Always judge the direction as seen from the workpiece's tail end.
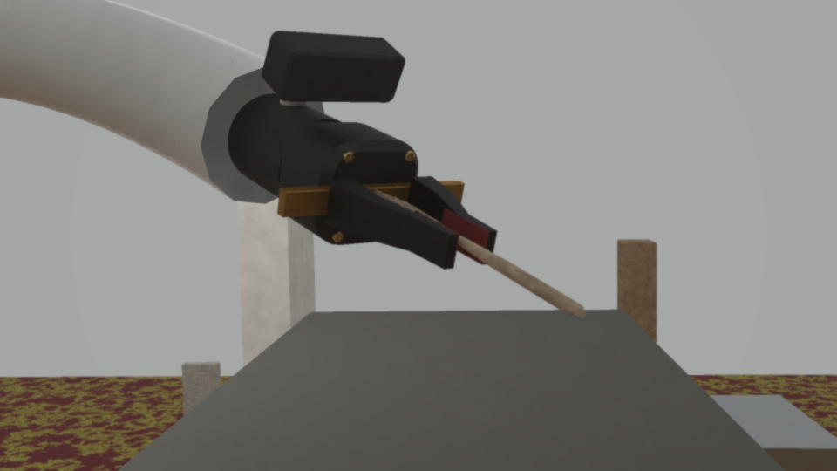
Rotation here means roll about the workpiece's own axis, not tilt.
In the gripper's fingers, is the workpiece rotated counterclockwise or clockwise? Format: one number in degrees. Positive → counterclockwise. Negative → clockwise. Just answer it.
20
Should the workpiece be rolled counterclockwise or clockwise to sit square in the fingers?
Clockwise
